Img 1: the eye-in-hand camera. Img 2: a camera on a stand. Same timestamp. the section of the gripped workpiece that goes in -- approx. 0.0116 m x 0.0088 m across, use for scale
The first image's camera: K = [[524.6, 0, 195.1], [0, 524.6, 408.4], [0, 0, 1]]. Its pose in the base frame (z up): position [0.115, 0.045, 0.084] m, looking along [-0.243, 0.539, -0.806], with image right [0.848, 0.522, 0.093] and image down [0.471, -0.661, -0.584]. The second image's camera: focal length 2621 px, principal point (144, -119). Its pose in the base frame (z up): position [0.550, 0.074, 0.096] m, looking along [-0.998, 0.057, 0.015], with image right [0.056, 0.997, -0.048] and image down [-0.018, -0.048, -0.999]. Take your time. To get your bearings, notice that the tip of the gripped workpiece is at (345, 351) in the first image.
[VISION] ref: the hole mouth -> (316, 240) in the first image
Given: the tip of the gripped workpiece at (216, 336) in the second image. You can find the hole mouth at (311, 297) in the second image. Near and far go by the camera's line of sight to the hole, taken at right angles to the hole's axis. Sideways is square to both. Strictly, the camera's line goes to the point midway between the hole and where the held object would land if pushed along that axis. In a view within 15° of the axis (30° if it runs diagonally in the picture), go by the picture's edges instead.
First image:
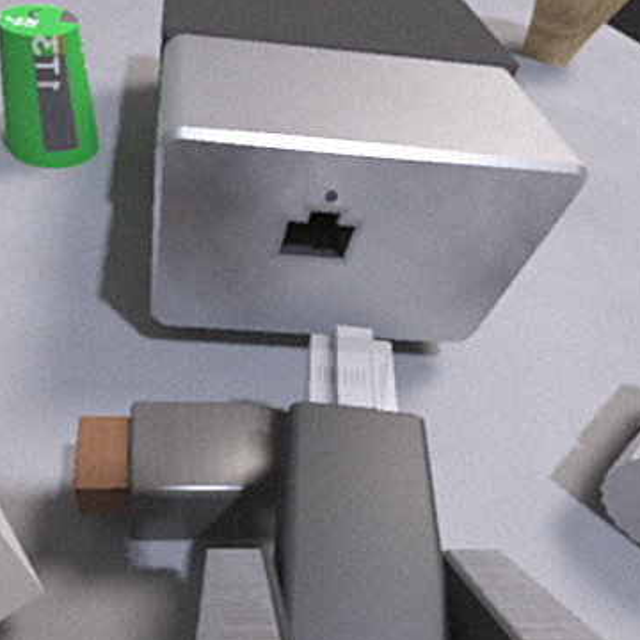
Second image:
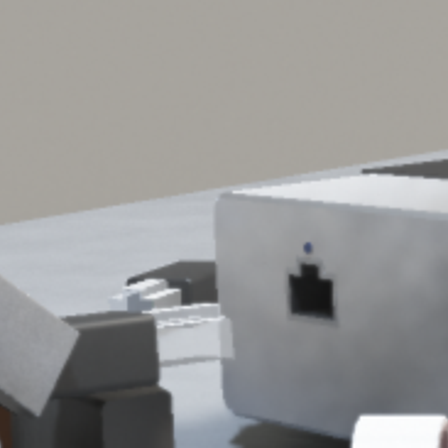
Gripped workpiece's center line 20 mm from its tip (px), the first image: (348, 461)
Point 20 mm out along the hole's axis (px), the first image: (335, 322)
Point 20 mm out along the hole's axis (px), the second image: (219, 311)
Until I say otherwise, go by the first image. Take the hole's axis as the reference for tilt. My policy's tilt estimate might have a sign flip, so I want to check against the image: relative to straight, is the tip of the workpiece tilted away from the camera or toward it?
The tip is tilted away from the camera.
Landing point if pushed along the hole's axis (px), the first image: (323, 258)
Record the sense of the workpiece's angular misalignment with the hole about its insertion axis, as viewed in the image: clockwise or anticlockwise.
anticlockwise
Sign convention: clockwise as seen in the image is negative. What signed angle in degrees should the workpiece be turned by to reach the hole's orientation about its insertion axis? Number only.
-5
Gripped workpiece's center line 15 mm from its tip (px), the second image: (136, 347)
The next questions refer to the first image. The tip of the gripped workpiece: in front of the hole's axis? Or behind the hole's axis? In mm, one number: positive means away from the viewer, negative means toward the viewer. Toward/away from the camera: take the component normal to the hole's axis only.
4
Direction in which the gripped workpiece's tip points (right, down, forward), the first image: [0.15, -0.79, 0.59]
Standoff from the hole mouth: 23 mm
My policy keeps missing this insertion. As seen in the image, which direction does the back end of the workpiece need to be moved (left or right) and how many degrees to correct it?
Right, 8 degrees
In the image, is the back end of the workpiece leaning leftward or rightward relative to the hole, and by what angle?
Leftward, 8°
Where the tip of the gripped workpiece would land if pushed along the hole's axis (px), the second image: (321, 319)
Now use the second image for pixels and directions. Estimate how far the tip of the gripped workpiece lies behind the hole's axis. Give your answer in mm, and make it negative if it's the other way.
-2
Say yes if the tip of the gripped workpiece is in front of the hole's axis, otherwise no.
Yes
